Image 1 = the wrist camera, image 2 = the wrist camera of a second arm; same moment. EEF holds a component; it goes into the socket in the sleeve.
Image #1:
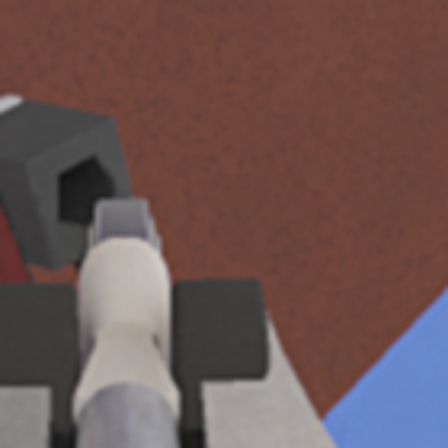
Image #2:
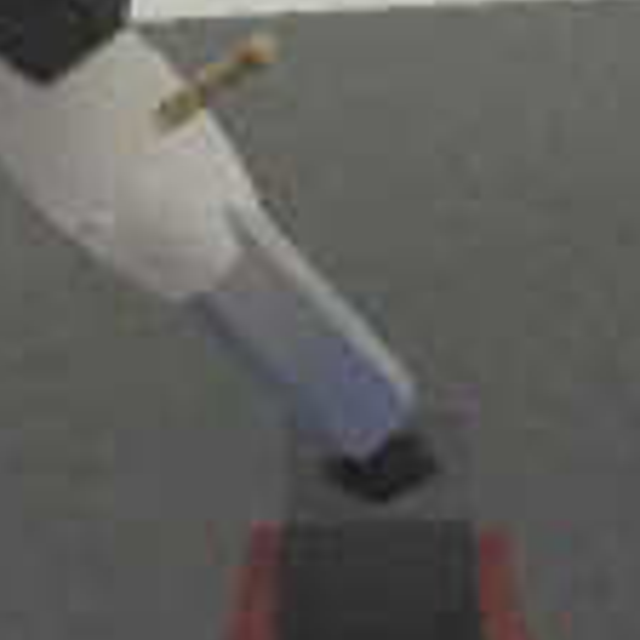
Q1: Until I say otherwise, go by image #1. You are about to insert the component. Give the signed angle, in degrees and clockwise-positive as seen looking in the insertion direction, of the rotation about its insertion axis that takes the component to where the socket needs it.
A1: -13°
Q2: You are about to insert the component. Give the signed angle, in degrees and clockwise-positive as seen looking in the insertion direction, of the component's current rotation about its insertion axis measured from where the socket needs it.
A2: +13°
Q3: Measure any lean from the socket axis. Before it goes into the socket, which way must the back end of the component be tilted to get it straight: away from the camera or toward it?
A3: The back end must be tilted 36° away from the camera.
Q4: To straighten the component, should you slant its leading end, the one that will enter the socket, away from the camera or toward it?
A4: toward
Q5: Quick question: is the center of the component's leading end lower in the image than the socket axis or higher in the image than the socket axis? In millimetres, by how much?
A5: 2.7 mm lower
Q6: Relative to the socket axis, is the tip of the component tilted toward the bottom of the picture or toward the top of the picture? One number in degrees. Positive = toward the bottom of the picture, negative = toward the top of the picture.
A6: -18
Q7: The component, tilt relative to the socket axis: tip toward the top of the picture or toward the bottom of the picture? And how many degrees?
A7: 18° up
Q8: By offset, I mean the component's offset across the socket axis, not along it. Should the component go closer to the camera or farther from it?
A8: Closer
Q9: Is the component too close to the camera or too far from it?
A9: Too far
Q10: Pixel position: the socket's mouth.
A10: (86, 194)
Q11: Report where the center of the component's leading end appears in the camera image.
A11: (122, 227)
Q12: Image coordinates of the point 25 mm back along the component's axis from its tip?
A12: (124, 306)
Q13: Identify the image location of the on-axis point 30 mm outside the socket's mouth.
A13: (258, 240)
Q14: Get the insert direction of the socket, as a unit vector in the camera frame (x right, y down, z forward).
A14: [-0.67, -0.16, 0.73]
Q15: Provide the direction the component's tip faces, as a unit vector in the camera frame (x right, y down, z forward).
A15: [-0.04, -0.31, 0.95]
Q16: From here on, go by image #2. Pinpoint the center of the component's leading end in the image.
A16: (375, 421)
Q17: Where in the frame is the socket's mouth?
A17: (378, 460)
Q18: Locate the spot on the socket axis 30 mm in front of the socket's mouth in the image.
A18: (378, 115)
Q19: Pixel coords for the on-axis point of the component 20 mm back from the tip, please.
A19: (198, 232)
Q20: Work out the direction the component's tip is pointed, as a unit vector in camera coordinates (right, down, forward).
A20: [0.63, 0.71, 0.30]
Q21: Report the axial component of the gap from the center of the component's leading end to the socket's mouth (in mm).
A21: 6.1
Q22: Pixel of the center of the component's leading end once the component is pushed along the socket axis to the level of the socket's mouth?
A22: (376, 486)
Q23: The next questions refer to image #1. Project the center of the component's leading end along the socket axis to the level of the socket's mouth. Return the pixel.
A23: (91, 218)
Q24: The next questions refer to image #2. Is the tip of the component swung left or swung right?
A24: It's swung right.
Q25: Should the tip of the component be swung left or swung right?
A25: It should be swung left.
